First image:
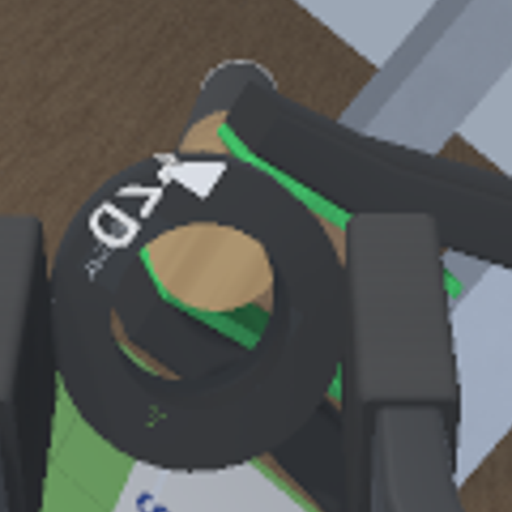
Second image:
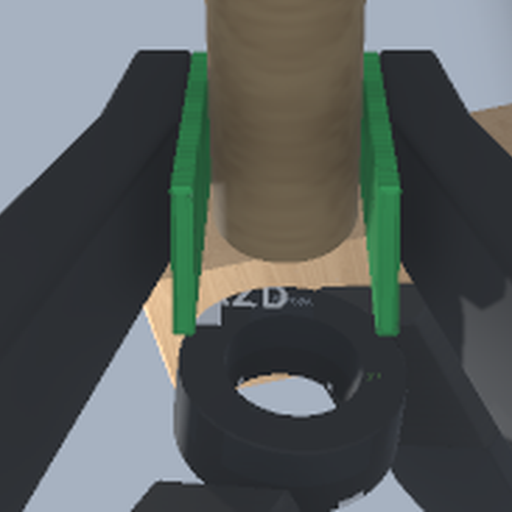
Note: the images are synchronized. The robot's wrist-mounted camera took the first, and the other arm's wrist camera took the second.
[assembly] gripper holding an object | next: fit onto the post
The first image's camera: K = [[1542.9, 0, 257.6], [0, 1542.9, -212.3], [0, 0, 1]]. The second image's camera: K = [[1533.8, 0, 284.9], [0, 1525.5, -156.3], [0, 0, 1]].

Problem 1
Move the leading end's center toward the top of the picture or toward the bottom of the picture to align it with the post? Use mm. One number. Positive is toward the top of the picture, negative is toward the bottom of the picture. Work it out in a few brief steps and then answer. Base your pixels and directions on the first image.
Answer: Leading end at [190, 293], post at [216, 239]
Gap along the axis ≈ 28.2 mm
Pushed straight on, it lands at [201, 239]
Its miss has a component of 0.1 px toward the top of the picture
Scale that way ≈ 8.6 px/mm
Offset = 0.1 / 8.6 = 0.0 mm
=> 0.0
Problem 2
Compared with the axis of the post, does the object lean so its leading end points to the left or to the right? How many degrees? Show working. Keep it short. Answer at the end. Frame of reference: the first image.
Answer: Leading end at [190, 293]
10 mm back along its center line: [201, 315]
If it were straight, that would be at [184, 316]
The difference has a component of 16.9 px to the right
At about 10.58 px/mm, that's 16.9 / 10.58 = 1.6 mm
Its rear end leans asin(1.6 / 10) = 9° that way, so its leading end points to the left
=> left, 9 degrees
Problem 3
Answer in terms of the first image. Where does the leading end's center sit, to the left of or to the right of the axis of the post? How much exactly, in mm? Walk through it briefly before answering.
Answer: Leading end at [190, 293], post at [216, 239]
Gap along the axis ≈ 28.2 mm
Pushed straight on, it lands at [201, 239]
Its miss has a component of 14.9 px to the left
Scale that way ≈ 8.39 px/mm
Offset = 14.9 / 8.39 = 1.8 mm
=> left, 1.8 mm
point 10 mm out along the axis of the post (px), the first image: [213, 256]
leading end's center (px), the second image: [293, 363]
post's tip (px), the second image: [285, 207]
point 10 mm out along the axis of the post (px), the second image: [285, 269]
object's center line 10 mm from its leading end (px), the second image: [285, 423]
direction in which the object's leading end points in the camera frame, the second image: [0.09, -0.90, -0.42]
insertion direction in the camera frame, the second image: [0.00, -0.85, -0.53]
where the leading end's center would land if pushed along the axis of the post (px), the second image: [293, 198]
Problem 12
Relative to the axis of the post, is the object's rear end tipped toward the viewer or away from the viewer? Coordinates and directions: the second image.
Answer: toward
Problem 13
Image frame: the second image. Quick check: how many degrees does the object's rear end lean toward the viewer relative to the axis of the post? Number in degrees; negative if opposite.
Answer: 8
